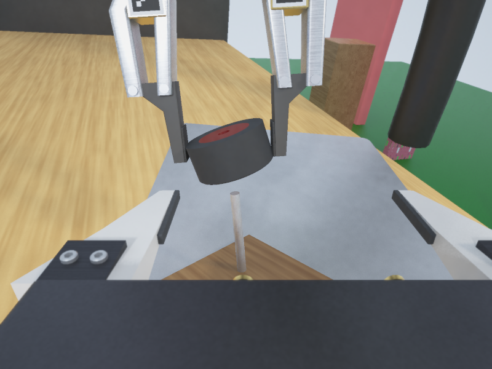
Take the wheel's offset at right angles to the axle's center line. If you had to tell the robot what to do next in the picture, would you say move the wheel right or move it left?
I'd say move it left.

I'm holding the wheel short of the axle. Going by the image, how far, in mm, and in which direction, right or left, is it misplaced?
2 mm, right

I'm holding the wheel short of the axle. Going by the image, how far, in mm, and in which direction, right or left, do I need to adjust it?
2 mm, left

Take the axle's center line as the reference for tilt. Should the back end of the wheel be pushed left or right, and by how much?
Right, 14°

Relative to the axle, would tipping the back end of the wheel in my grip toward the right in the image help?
Yes

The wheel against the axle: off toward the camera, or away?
away
